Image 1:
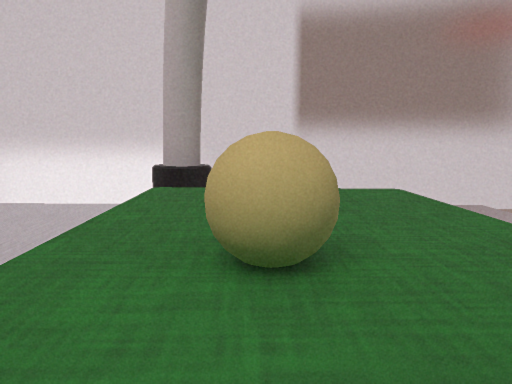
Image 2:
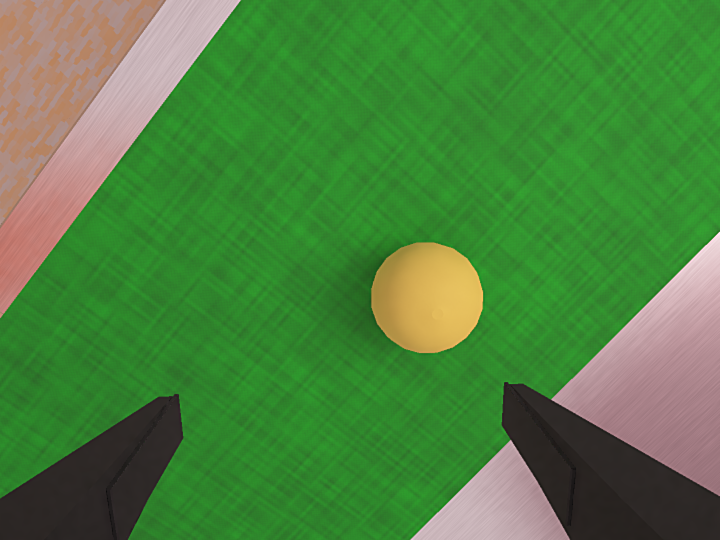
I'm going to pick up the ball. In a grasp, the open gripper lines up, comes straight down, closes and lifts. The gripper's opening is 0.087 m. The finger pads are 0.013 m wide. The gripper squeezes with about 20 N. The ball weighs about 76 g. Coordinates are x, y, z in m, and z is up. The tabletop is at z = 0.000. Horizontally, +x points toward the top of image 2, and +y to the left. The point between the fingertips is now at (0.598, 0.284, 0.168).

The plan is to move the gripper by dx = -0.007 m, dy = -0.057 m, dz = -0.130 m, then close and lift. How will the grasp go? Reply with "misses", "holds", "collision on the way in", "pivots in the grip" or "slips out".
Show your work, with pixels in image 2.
Open fingertips: (366, 302) and (521, 298)
Their height above the table: 0.039 m
Way in: clear.
The fingers overlap it by 0.024 m from their tips.
Width at the pads: 0.059 m
Once gripped, the pads press on it about 10° from head-on.
Weight: about 76 g
Center of mass: (426, 297), 0.001 m horizontally from the middle of where it's gripped
The pads can hold that.
Answer: holds

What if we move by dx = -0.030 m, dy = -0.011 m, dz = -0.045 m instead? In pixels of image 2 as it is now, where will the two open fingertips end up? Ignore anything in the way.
(258, 423) and (485, 414)

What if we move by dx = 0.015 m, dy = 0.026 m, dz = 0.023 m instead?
(12, 409) and (425, 394)
